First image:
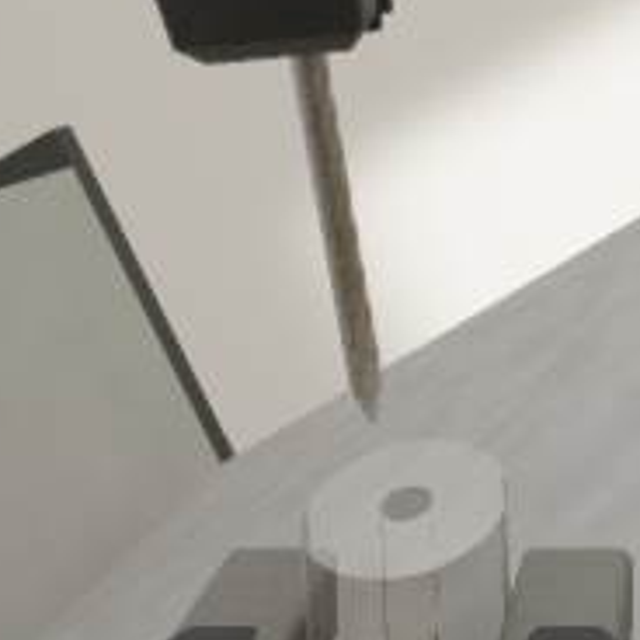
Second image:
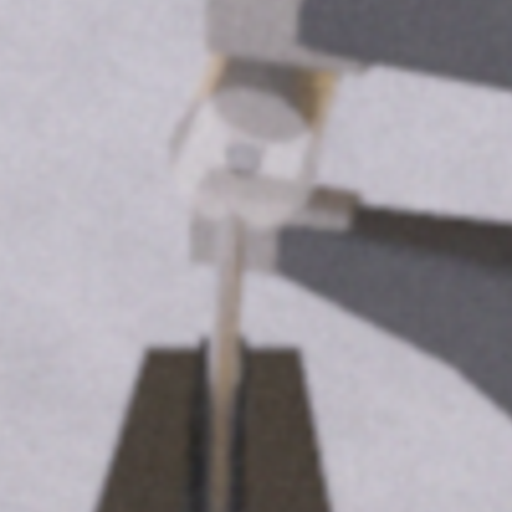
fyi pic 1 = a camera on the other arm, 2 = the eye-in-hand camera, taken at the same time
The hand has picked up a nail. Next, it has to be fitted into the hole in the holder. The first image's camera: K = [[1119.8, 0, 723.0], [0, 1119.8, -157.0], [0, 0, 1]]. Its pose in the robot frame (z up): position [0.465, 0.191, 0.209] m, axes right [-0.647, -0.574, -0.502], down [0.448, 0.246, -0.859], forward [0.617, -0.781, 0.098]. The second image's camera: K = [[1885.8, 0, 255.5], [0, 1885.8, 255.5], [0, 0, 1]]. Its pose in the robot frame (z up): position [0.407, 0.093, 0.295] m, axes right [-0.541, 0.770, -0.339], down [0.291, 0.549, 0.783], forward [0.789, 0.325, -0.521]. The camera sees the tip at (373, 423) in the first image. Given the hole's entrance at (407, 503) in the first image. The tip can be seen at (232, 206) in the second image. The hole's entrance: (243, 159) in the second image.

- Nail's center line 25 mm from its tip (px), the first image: (321, 131)
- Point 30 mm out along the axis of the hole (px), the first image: (394, 135)
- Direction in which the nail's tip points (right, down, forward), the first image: [0.08, 0.97, 0.23]
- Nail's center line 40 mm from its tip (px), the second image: (221, 440)
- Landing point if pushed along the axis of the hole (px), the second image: (241, 180)
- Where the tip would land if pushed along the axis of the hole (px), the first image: (376, 503)
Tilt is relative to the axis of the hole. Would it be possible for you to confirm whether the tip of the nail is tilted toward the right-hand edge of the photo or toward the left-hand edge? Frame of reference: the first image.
It is tilted toward the right-hand edge.
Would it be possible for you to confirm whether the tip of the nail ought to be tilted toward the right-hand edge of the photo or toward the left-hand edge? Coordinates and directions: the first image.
It ought to be tilted toward the left-hand edge.
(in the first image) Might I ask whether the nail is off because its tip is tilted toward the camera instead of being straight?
No
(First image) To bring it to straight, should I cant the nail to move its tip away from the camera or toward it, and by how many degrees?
Tip toward the camera, 5.2°
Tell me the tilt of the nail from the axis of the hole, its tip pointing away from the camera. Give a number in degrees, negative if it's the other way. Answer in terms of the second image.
-2.9
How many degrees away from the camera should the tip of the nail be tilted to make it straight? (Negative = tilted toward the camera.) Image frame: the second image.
2.9°
